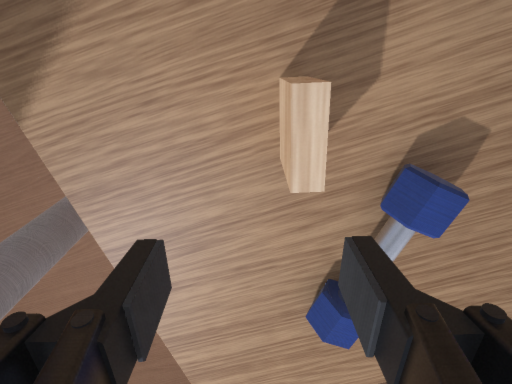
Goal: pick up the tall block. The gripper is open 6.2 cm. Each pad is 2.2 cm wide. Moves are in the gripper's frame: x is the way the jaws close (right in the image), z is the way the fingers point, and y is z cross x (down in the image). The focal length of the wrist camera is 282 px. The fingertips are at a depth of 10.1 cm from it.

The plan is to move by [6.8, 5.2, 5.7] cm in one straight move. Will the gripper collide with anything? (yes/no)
no

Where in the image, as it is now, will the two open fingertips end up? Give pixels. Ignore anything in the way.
[314, 270] and [413, 268]
